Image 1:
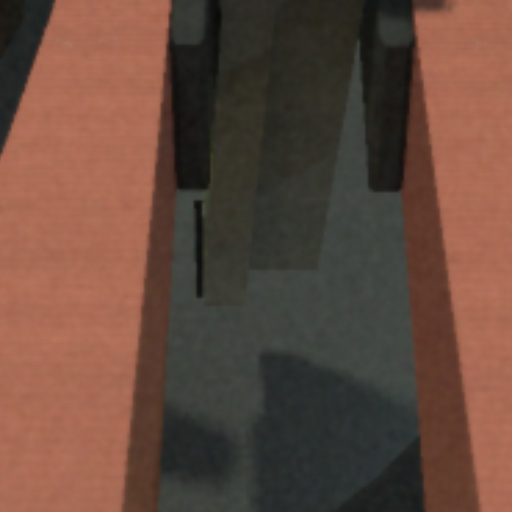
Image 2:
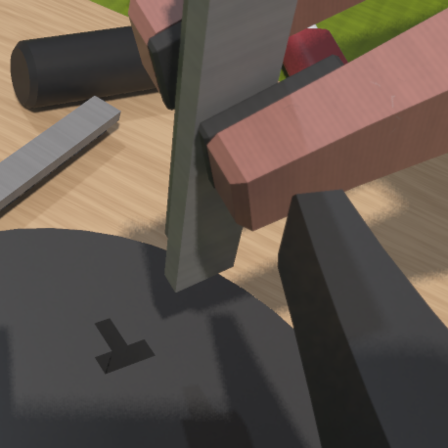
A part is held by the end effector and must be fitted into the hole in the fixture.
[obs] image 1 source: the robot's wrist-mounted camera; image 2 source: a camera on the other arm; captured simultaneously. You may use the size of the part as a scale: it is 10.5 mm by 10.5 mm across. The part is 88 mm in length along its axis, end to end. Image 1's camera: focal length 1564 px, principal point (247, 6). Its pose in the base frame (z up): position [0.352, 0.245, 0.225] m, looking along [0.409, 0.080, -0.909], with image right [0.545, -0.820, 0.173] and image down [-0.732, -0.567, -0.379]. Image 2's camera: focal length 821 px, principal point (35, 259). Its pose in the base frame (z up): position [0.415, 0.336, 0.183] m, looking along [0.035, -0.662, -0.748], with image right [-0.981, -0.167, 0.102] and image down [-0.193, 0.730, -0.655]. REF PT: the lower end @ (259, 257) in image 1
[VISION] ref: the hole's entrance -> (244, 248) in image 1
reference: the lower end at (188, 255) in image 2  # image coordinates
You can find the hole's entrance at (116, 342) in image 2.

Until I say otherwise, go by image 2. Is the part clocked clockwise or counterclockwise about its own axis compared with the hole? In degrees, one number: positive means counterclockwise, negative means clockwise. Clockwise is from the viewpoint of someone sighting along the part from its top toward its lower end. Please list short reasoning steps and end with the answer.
Across its lower end, its midline runs from (162, 267) to (213, 244)
Matched to the hole, that would run from (163, 268) to (213, 243)
So it's rolled about 2° clockwise
Answer: -2
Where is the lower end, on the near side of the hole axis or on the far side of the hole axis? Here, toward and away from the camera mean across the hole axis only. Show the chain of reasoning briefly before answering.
Image 2: lower end at (188, 255), hole at (116, 342)
Image 1: lower end at (259, 257), hole at (244, 248)
Let g be the gap along the axis, d the offset away from image 2's camera, and s the offset to the right in image 2
s ≈ 7.1 mm
In image 2 it looks 17.1 mm out along the axis: 0.61 g + 0.8 d - 0.03 s = 17.1
In image 1 it looks 1.6 mm across the axis (right is positive): 0.99 d - 0.15 s = 1.6
Solving: g = 24.9 mm, d = 2.7 mm
Answer: far side
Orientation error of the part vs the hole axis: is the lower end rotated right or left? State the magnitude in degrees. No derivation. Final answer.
right, 6 degrees
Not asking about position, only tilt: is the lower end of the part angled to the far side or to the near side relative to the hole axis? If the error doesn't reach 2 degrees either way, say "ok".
far side
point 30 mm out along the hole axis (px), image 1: (300, 170)
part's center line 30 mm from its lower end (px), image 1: (281, 66)
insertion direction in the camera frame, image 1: [-0.17, 0.38, 0.91]
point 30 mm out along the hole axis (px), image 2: (149, 232)
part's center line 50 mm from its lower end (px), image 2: (217, 38)
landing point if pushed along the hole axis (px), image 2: (156, 343)
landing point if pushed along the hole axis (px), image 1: (217, 312)
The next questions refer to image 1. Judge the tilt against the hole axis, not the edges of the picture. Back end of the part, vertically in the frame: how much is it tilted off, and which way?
15°, up
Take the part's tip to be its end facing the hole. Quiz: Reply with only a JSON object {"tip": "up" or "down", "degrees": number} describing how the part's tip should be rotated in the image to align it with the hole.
{"tip": "up", "degrees": 15}
